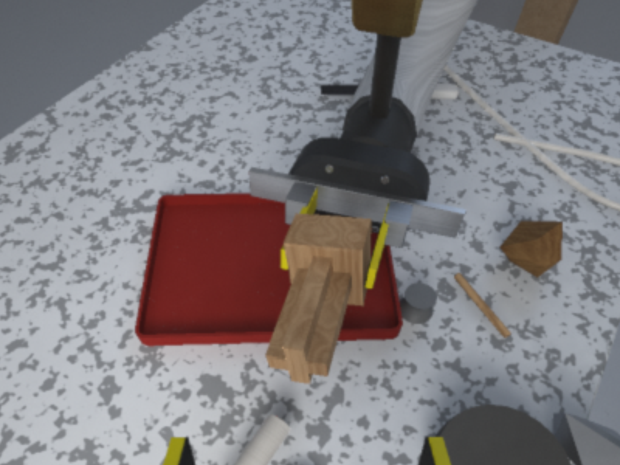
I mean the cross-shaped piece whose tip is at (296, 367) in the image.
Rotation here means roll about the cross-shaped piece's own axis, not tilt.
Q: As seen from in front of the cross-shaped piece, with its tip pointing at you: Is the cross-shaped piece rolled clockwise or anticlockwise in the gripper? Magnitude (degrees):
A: anticlockwise, 8 degrees

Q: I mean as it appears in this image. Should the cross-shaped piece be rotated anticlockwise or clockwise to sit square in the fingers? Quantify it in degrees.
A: clockwise, 8 degrees
